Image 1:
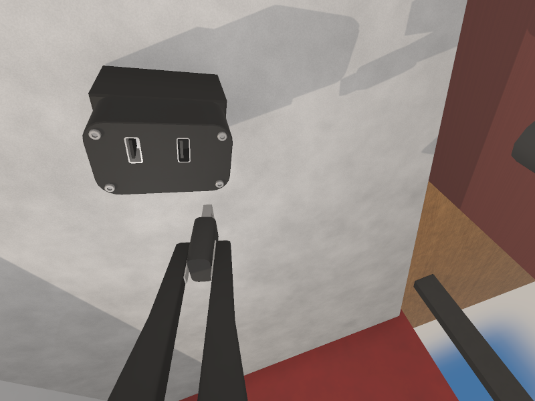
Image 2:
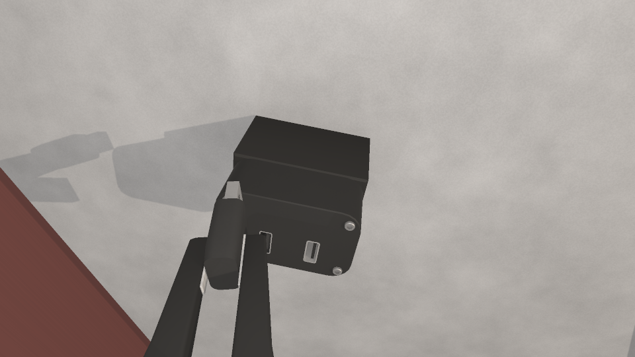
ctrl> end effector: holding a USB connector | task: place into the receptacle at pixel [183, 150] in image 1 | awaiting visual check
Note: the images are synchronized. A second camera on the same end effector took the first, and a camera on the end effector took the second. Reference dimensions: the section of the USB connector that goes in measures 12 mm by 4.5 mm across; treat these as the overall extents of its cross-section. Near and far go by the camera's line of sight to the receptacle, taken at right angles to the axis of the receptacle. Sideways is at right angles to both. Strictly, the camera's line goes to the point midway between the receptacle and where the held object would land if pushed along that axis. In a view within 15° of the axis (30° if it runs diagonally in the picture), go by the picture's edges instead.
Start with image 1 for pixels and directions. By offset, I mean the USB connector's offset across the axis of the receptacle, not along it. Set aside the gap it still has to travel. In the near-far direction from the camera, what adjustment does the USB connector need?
Move it nearer the camera.
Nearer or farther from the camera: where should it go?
nearer
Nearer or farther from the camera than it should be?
farther
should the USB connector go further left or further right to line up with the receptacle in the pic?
further left
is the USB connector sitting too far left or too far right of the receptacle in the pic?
too far right
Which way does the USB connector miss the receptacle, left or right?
right
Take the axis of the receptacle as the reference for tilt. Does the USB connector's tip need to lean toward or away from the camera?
It needs to lean toward the camera.
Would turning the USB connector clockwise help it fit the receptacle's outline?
Yes.
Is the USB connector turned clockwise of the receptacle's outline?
No.
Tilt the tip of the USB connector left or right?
Left
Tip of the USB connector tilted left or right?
Right
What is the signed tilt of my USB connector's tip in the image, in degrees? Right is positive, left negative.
11°
